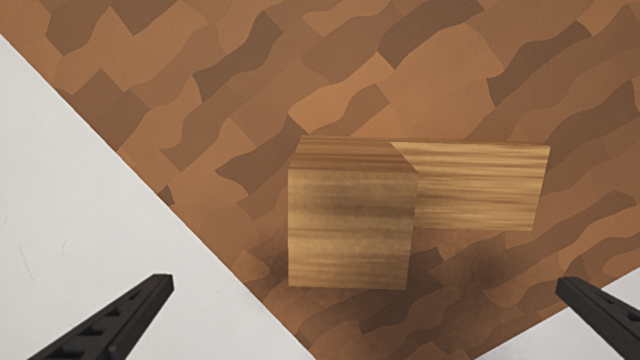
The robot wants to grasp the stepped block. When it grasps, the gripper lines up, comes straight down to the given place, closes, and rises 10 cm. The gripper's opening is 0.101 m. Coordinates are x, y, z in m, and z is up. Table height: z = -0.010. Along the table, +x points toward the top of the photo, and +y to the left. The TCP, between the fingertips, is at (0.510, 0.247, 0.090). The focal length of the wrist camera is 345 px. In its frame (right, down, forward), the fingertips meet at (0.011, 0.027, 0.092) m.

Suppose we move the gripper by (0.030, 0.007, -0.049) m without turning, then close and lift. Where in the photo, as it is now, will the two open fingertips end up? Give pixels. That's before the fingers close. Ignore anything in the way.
(200, 138) and (469, 138)

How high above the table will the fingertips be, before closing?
0.051 m

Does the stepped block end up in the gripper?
No.
